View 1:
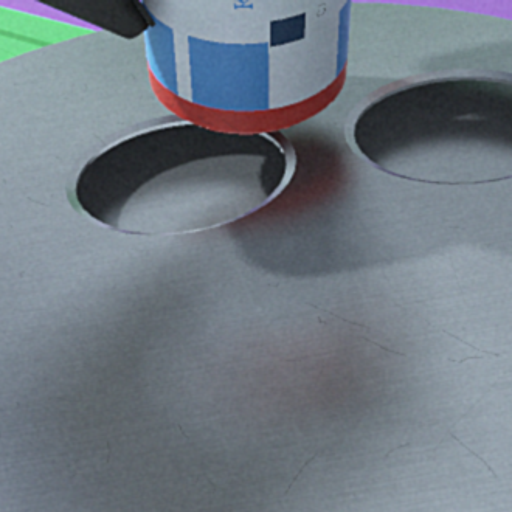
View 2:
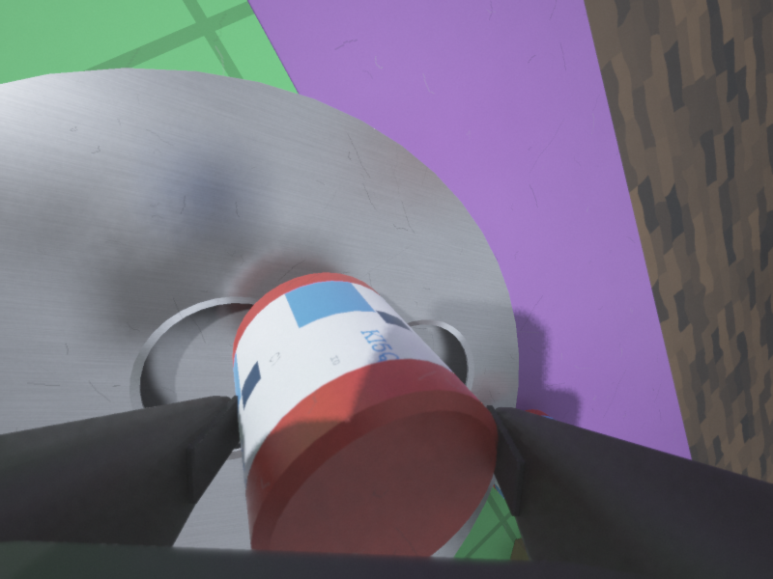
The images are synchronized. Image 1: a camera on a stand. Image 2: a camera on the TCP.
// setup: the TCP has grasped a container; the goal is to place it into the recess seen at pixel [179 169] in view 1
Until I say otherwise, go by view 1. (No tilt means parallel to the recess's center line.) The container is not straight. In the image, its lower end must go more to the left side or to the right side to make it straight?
right
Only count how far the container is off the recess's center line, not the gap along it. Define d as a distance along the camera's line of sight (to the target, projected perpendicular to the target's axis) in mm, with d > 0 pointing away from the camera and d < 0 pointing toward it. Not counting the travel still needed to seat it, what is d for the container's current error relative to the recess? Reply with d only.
17.5
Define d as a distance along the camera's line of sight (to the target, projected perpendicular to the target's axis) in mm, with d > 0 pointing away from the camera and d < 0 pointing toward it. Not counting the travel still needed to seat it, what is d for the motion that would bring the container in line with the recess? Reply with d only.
-17.5
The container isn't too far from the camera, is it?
Yes, it is.
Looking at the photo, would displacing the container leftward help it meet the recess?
Yes
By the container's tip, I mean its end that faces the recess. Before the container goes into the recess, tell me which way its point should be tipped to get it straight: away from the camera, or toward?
Toward
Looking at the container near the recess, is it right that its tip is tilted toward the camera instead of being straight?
No
